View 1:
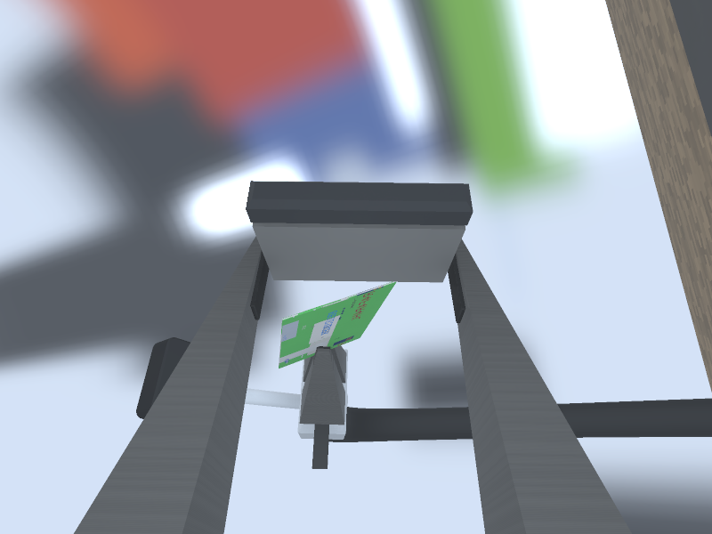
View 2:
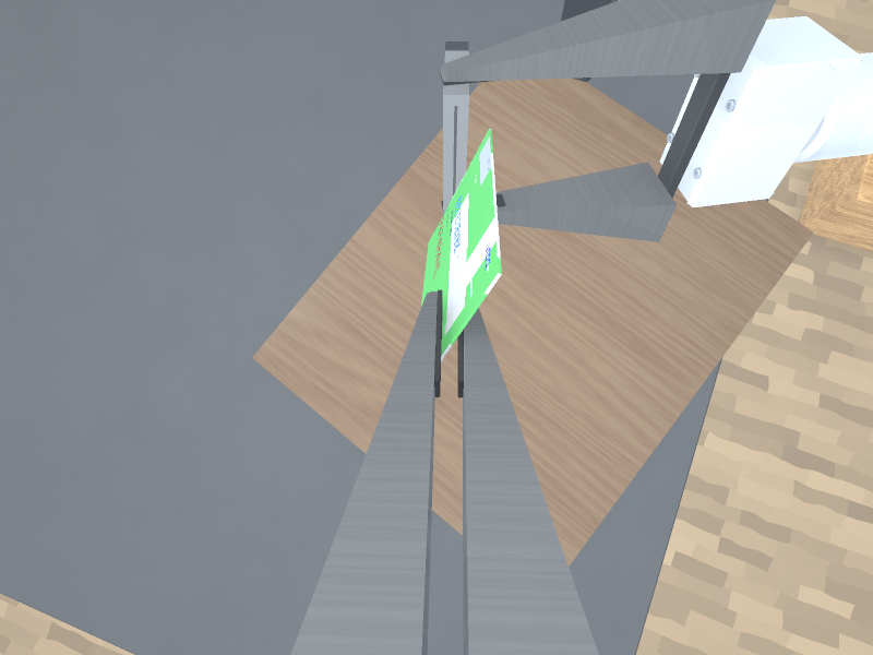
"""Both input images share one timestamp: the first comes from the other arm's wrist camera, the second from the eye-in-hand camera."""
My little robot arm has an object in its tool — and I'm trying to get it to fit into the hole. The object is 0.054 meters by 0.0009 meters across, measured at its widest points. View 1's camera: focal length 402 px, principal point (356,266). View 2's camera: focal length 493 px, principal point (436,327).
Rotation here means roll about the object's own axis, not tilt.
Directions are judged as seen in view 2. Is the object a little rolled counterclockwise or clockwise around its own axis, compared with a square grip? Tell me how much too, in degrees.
25 degrees clockwise
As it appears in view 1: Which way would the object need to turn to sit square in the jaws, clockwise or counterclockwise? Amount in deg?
25 degrees clockwise
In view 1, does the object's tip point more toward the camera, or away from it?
toward
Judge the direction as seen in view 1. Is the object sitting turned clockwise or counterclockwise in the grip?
counterclockwise
